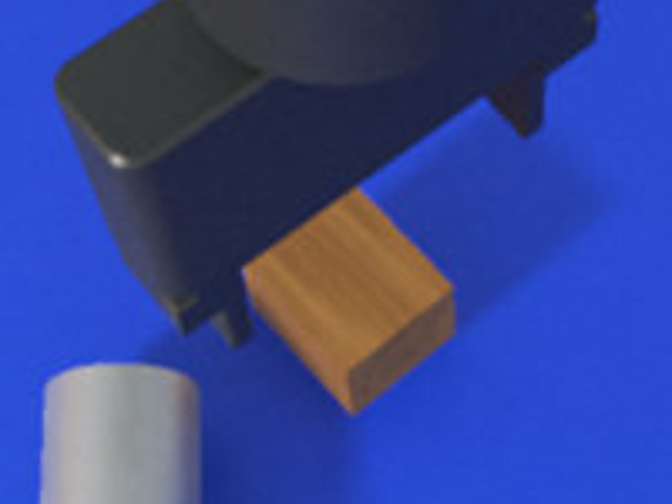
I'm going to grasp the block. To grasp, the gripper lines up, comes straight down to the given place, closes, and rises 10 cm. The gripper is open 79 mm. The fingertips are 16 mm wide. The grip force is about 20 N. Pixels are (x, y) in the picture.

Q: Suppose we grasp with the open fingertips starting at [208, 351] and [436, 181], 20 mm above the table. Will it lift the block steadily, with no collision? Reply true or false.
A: true
